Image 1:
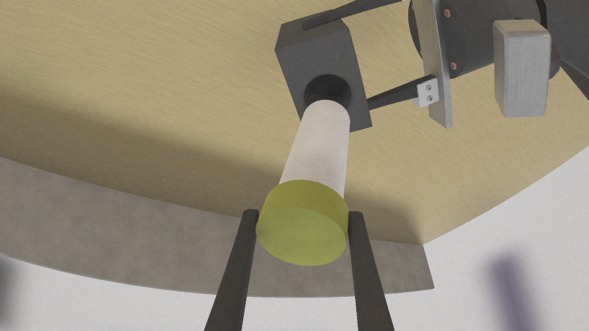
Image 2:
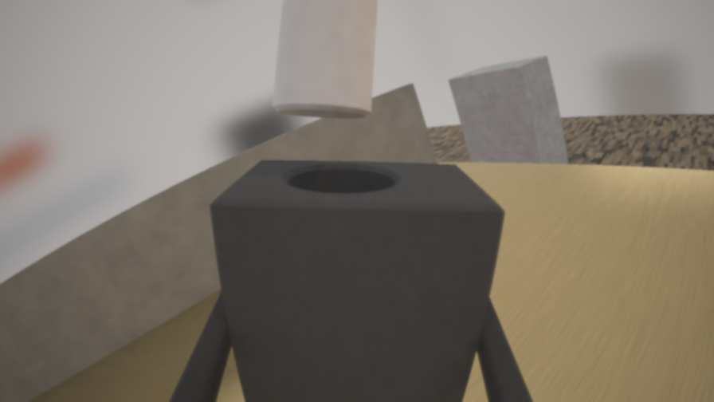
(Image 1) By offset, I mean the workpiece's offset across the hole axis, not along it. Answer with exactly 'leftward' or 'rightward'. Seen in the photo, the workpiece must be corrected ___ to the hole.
rightward
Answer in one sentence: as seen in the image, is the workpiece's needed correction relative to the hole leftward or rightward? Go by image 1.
Its needed correction is rightward.
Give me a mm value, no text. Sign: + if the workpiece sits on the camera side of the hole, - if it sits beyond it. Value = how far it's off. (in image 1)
-5.1
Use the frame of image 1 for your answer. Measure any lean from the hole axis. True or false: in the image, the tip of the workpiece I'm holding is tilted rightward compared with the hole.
True
